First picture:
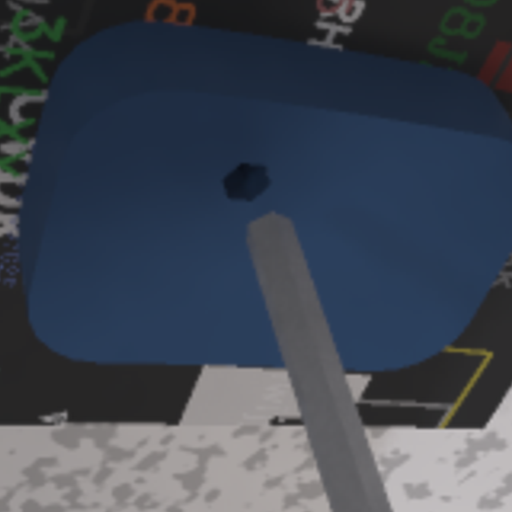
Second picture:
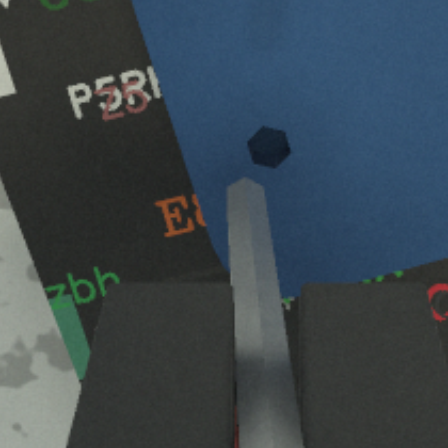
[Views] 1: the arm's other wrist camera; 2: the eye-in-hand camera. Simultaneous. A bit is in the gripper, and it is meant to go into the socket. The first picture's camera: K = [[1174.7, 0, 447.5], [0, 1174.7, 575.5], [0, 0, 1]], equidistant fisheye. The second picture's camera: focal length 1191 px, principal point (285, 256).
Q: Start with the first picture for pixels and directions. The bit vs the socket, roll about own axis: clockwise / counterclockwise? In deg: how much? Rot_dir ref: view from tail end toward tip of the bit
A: clockwise, 16 degrees

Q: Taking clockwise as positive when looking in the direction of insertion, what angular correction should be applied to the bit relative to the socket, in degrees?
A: -16°

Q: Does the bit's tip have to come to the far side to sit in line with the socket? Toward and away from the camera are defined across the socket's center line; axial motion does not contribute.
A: yes

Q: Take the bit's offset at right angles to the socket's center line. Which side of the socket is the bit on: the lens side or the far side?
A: the lens side

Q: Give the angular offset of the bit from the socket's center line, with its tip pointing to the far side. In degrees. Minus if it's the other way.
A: -2
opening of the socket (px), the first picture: (246, 182)
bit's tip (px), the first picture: (268, 228)
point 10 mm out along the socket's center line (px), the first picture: (268, 242)
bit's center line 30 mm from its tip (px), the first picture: (349, 473)
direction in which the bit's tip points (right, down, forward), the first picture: [-0.31, -0.85, 0.43]
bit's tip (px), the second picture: (245, 196)
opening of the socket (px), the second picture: (269, 147)
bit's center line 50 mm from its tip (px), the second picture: (263, 384)
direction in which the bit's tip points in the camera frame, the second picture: [-0.06, -0.33, 0.94]
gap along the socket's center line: 12 mm
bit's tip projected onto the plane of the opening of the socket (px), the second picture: (246, 167)
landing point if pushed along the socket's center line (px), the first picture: (241, 155)

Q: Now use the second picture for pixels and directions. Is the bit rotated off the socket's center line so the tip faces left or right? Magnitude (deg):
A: left, 3 degrees

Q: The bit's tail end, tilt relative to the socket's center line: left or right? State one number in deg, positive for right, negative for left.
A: 3
